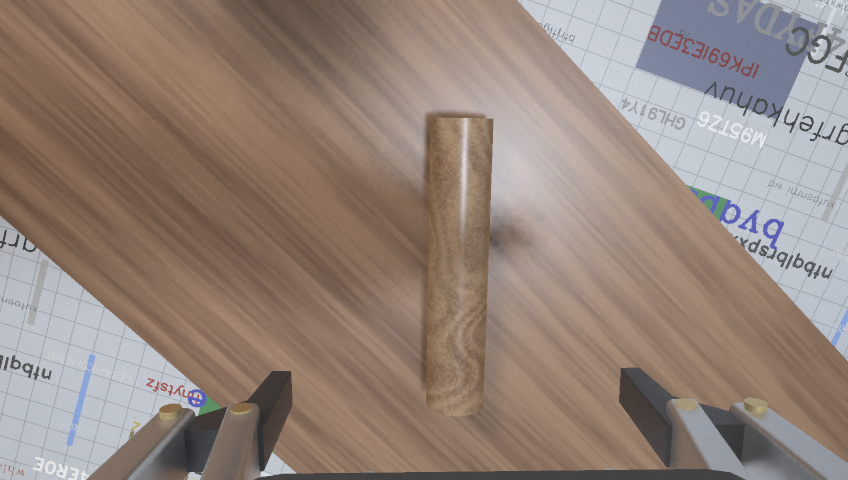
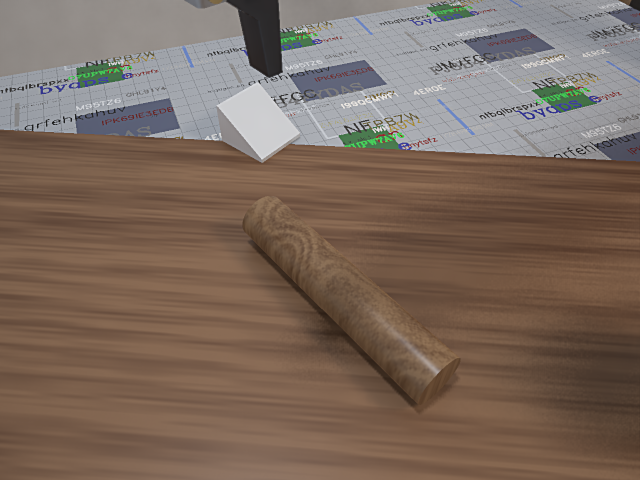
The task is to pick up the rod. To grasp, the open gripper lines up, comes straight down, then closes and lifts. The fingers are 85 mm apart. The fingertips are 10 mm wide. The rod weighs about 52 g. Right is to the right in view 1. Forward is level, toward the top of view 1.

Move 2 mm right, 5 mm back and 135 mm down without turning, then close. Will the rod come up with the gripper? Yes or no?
Yes

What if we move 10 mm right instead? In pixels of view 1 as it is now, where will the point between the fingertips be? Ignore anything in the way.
[496, 386]

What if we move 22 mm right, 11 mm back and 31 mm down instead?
[520, 375]

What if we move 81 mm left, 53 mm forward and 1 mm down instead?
[125, 183]

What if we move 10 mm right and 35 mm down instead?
[481, 338]

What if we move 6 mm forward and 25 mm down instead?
[451, 331]

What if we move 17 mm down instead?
[452, 362]
